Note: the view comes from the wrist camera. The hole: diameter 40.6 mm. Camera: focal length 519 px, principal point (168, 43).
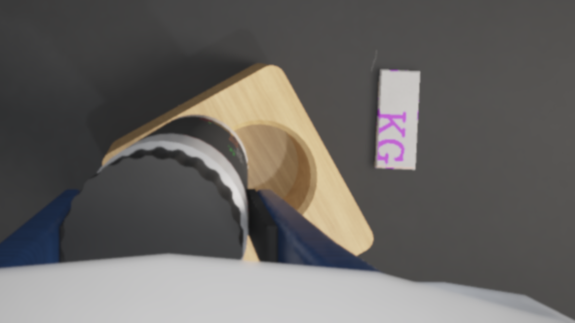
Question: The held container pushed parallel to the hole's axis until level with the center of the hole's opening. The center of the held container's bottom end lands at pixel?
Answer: (194, 155)

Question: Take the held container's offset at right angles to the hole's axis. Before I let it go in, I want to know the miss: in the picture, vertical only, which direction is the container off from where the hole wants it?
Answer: Up

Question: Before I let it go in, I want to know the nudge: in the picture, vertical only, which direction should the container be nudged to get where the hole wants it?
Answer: Down

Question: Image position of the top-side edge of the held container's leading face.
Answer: (196, 119)

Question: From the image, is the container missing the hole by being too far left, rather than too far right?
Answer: Yes

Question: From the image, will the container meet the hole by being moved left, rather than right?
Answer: No

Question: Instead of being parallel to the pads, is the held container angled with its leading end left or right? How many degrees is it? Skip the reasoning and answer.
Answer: 9 degrees right

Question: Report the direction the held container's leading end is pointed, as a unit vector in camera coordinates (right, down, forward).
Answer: [0.15, 0.06, 0.99]

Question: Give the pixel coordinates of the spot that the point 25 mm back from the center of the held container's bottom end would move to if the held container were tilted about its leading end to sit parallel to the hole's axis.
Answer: (201, 183)

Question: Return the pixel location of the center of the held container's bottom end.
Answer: (196, 164)

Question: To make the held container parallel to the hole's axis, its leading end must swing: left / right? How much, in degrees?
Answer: 9 degrees left

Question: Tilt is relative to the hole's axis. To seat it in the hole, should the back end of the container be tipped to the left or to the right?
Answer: right

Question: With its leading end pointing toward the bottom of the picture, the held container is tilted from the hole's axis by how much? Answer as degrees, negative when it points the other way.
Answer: 3

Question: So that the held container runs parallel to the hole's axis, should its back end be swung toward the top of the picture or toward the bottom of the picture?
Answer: Down

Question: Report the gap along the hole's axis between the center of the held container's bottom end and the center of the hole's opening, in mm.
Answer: 15.7

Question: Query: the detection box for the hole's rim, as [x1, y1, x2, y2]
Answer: [208, 125, 311, 228]
